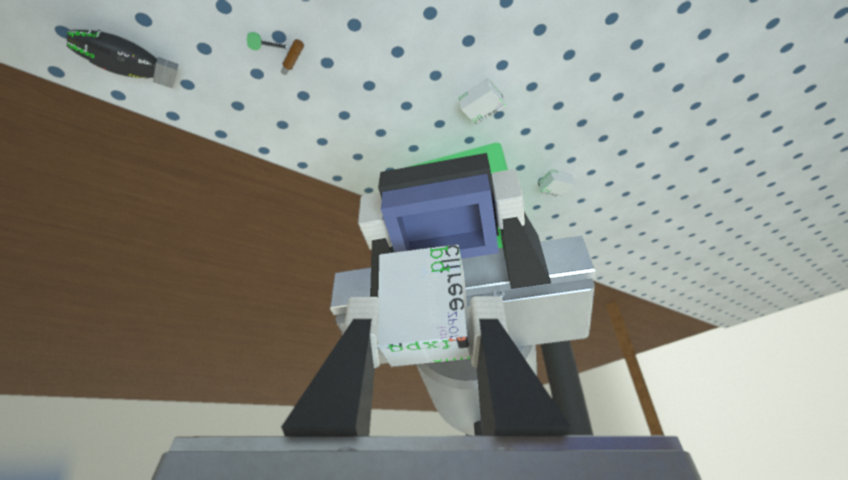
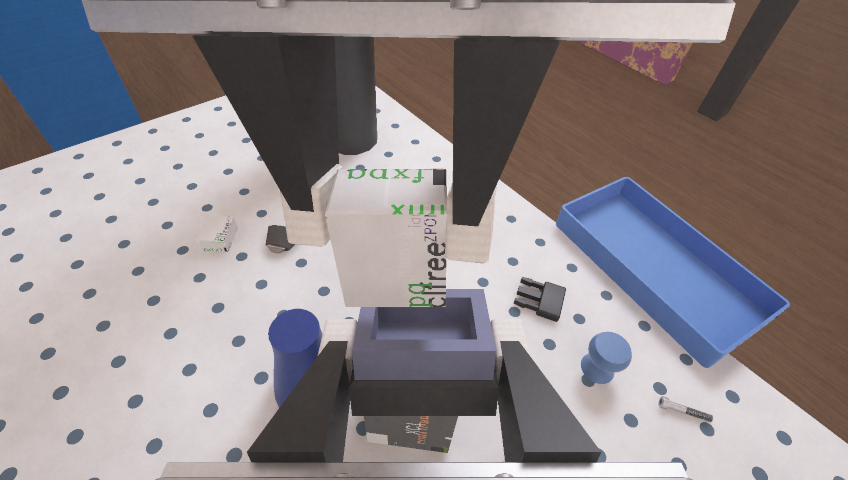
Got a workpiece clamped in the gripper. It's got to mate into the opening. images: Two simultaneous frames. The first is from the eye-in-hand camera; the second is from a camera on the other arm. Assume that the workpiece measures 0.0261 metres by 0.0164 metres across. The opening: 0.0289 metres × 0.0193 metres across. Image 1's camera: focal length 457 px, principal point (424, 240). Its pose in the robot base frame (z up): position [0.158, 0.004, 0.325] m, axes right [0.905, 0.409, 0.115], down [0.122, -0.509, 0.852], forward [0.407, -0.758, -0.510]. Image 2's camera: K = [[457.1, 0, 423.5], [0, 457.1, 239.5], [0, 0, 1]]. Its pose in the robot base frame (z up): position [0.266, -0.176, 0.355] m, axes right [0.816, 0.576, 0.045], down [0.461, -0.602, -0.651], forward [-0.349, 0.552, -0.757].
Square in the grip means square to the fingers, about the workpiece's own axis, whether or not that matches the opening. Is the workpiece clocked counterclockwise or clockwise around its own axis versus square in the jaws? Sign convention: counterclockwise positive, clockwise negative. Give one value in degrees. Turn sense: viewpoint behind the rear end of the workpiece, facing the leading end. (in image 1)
10

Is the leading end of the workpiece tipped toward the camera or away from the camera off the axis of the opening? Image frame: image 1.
toward

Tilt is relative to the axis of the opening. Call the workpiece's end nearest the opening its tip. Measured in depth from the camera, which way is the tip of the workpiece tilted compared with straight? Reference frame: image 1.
Toward the camera

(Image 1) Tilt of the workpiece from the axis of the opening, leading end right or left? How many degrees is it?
left, 1 deg

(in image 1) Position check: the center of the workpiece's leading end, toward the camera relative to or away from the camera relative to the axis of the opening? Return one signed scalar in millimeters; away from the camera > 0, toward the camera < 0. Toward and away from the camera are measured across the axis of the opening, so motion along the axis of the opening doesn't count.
2.9
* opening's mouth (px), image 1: (441, 231)
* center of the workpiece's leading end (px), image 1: (422, 261)
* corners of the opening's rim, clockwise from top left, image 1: (396, 217), (478, 203), (485, 245), (408, 257)
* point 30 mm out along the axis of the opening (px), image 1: (444, 292)
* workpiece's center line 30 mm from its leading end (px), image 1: (426, 344)
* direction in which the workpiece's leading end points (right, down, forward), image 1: [-0.03, -0.81, 0.58]
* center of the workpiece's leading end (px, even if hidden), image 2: (397, 284)
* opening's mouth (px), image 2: (424, 317)
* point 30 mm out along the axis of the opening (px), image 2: (424, 224)
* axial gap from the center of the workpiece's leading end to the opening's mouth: 12.5 mm
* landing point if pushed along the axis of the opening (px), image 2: (398, 320)
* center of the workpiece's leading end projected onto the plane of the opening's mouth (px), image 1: (423, 238)
